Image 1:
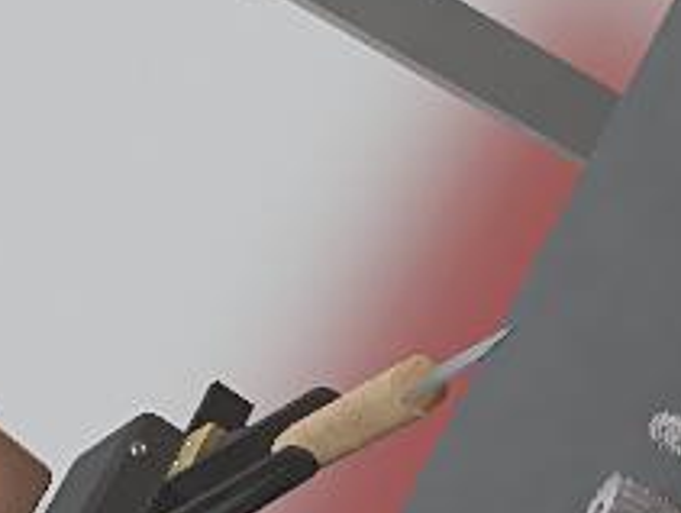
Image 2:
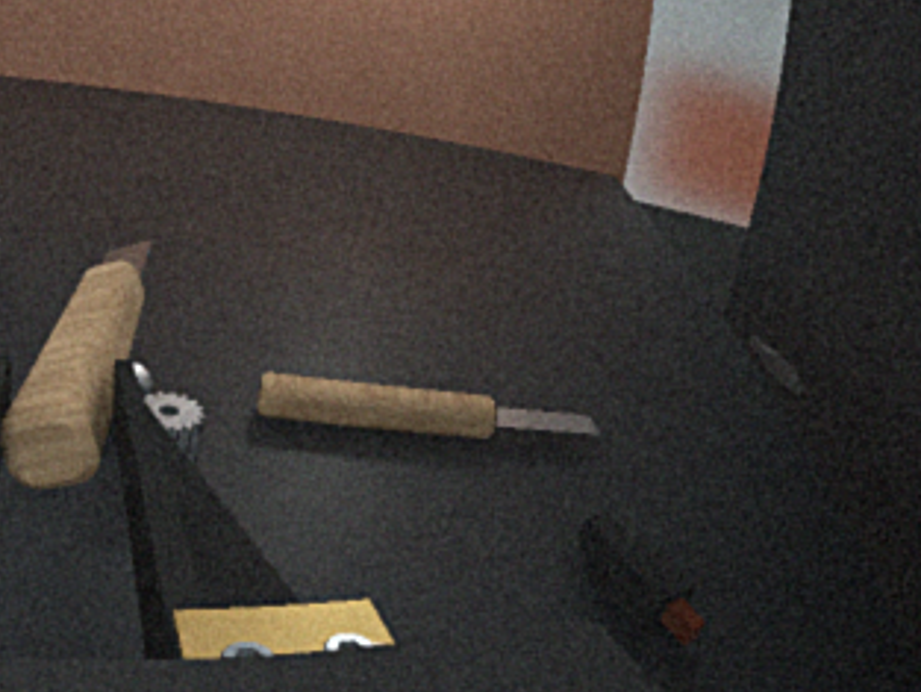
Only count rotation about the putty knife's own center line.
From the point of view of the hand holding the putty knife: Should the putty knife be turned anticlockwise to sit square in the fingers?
No

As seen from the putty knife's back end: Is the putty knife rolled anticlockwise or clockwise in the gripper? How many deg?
Anticlockwise, 19°

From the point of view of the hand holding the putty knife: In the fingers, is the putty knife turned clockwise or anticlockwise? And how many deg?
Anticlockwise, 19°

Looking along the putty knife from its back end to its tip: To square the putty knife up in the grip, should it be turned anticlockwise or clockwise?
Clockwise
